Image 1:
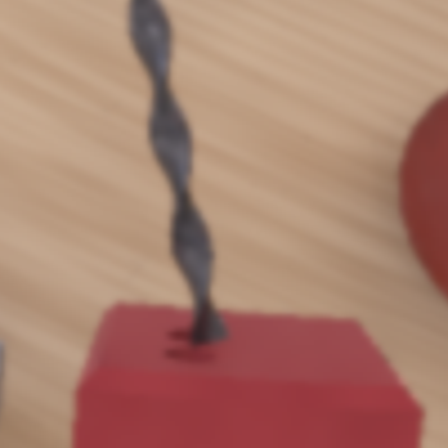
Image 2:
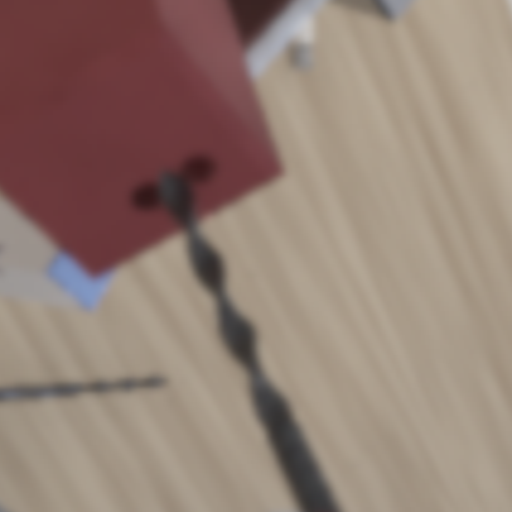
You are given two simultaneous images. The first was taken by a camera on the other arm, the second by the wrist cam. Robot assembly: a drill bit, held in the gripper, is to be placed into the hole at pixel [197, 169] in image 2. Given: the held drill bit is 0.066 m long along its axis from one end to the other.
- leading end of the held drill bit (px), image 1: (210, 341)
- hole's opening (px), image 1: (190, 355)
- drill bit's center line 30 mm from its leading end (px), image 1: (150, 32)
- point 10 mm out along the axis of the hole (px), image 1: (199, 250)
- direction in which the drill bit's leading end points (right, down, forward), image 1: [0.19, 0.98, 0.00]
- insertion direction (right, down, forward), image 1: [-0.08, 1.00, -0.04]
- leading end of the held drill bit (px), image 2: (170, 176)
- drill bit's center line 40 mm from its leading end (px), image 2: (293, 454)
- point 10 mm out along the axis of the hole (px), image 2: (211, 223)
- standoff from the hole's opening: 0.7 mm
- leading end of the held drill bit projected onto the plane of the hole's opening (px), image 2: (169, 173)
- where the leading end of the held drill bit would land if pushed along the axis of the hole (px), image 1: (209, 348)
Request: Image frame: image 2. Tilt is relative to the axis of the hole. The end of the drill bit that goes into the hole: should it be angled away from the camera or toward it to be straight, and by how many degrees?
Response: Away from the camera, 14°
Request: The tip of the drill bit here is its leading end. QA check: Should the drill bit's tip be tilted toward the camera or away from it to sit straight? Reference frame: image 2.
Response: The tip should be tilted 14° away from the camera.
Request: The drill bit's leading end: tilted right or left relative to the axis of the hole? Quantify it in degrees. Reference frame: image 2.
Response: left, 8 degrees
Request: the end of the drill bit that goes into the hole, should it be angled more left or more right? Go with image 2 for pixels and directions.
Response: right
